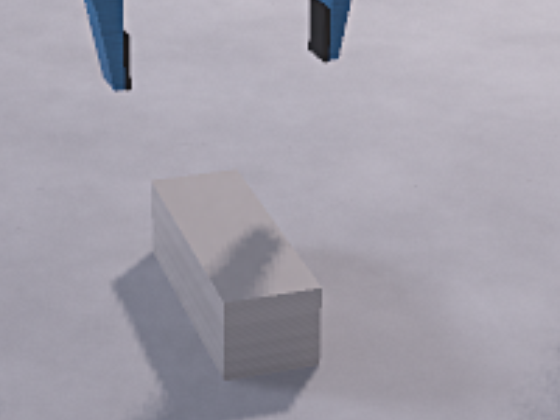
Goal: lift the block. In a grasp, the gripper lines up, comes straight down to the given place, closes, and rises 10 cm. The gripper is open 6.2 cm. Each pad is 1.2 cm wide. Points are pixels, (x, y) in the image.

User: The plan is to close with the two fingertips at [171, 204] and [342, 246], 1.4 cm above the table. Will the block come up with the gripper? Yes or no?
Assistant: No
